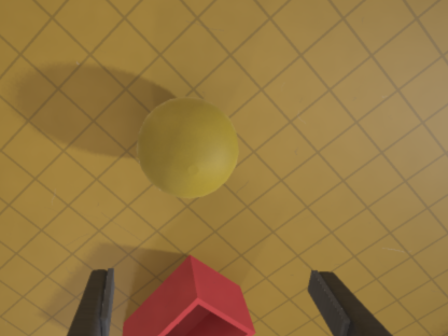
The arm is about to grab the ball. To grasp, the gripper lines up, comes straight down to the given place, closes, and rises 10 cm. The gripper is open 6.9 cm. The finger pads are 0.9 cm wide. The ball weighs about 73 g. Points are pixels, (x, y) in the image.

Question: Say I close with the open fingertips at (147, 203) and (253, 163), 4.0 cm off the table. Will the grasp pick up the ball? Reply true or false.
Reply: false
